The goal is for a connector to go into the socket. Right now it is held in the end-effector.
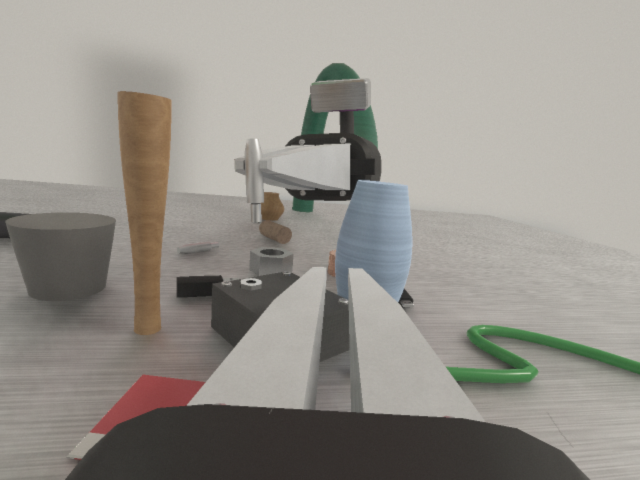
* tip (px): (256, 223)
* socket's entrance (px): (251, 281)
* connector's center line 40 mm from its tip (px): (253, 145)
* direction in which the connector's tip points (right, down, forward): [0.01, 0.98, 0.18]
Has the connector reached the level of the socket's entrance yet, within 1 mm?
no
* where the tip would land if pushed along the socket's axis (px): (252, 283)
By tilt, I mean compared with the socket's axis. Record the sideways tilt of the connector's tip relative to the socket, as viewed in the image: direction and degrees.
Right, 6°
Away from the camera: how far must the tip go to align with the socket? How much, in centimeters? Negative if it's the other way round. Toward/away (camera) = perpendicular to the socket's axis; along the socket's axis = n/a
0.2
